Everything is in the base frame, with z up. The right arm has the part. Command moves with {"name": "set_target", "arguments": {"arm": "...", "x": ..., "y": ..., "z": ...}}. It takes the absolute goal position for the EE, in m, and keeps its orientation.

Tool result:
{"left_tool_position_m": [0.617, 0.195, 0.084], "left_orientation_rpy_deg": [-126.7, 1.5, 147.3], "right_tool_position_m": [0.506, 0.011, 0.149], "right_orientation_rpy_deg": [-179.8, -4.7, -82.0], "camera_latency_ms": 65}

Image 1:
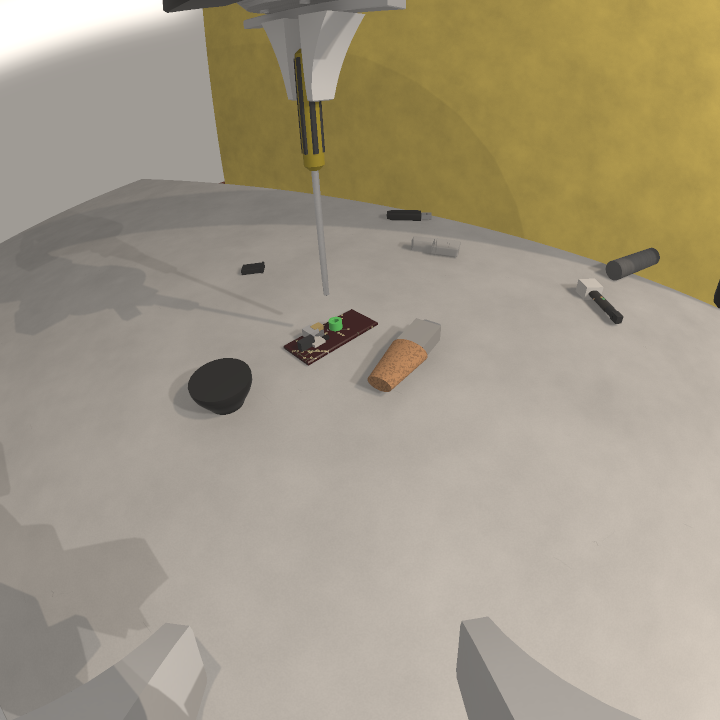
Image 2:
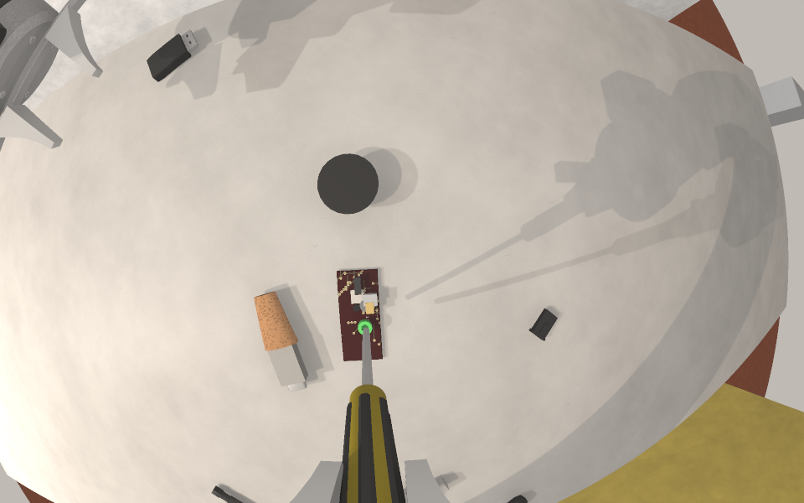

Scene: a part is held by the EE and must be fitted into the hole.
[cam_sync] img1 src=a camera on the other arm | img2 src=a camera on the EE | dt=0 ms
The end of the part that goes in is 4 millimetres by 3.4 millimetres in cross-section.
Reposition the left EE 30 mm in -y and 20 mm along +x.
{"name": "set_target", "arguments": {"arm": "left", "x": 0.637, "y": 0.165, "z": 0.084}}
